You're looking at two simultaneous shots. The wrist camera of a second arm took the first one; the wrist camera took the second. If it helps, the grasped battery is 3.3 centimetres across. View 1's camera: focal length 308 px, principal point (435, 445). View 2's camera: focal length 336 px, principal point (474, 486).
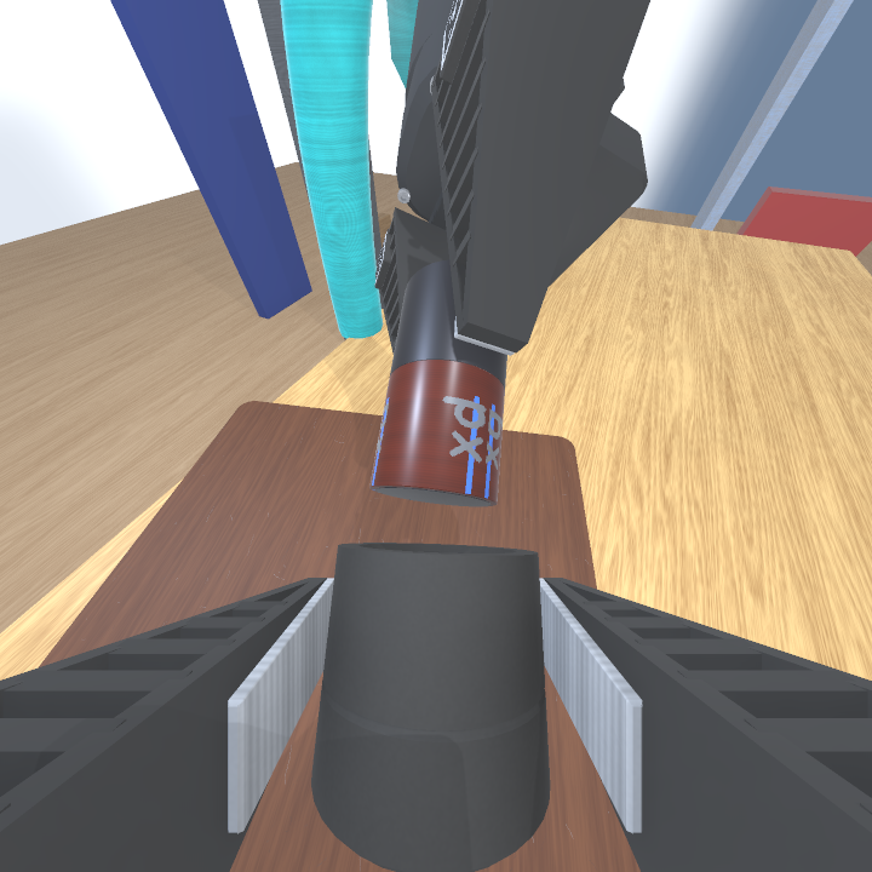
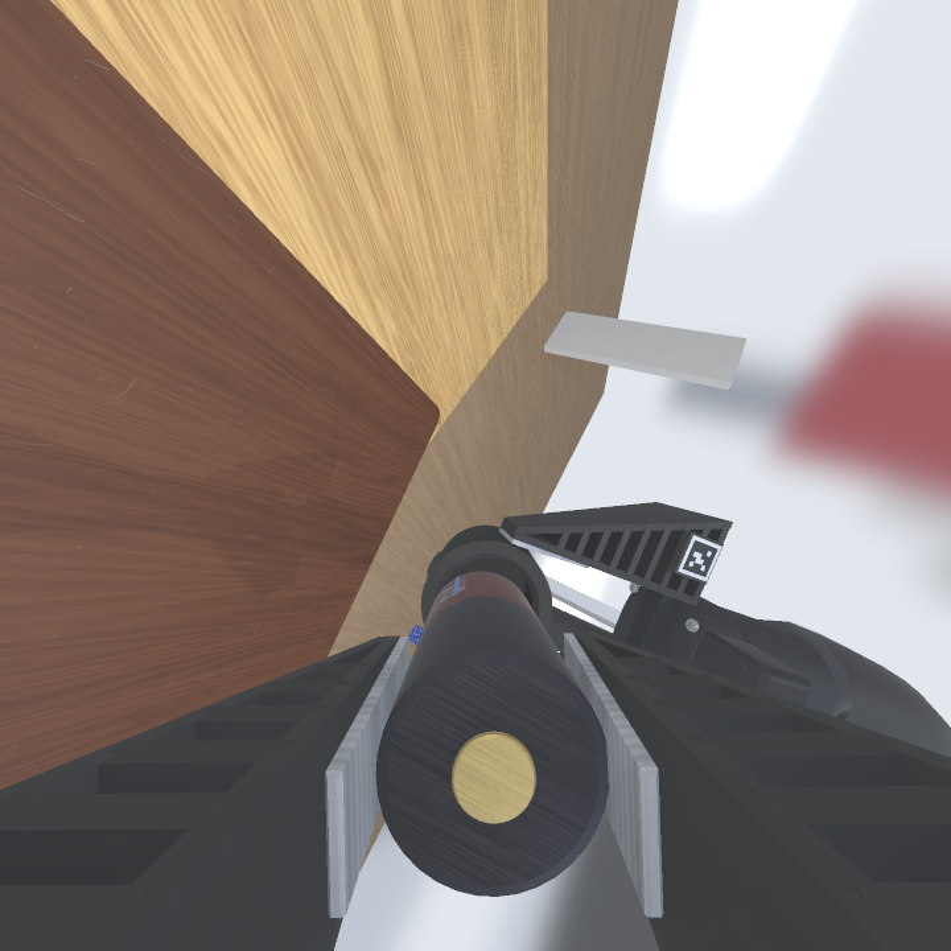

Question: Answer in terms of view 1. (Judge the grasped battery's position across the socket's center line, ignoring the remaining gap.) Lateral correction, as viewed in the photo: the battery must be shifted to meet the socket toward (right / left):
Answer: Right

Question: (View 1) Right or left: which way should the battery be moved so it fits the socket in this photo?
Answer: right

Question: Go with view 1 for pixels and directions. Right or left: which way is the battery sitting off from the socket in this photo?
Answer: left

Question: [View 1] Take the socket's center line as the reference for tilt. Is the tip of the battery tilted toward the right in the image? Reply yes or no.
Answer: no

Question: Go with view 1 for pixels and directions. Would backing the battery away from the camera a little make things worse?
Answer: Yes

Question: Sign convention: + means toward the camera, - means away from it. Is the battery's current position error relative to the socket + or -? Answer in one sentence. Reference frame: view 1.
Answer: The error is -.

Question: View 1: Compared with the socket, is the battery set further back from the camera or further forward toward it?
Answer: Further back
